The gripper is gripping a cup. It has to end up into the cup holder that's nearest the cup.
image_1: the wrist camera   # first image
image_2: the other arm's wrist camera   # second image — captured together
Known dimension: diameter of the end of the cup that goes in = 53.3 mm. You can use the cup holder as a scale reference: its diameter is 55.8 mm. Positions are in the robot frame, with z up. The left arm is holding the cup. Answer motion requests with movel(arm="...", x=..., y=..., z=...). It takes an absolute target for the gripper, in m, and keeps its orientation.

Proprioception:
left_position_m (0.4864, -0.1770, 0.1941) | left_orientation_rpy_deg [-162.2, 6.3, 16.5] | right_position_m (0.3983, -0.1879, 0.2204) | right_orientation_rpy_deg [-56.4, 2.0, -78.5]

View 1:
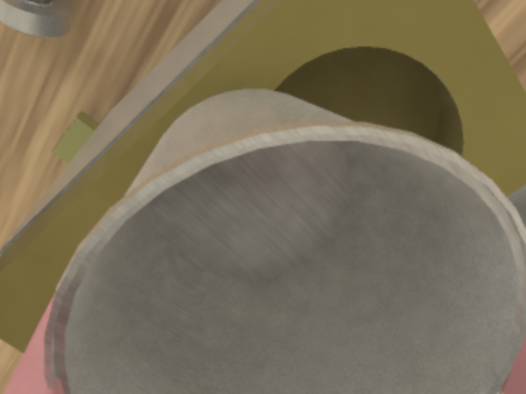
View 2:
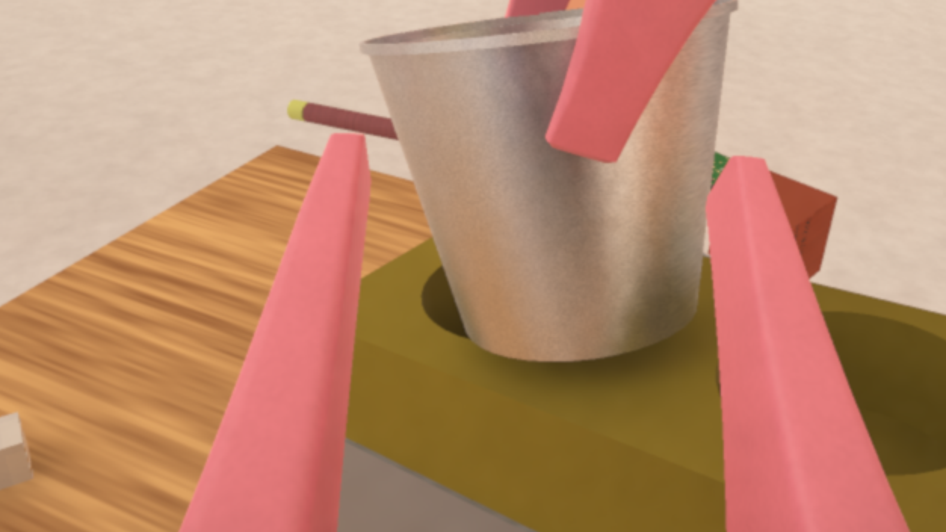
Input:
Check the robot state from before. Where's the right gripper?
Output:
(0.3983, -0.1879, 0.2204)
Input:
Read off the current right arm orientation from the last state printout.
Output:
[-56.4, 2.0, -78.5]
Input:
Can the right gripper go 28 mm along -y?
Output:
movel(arm="right", x=0.3983, y=-0.2159, z=0.2204)
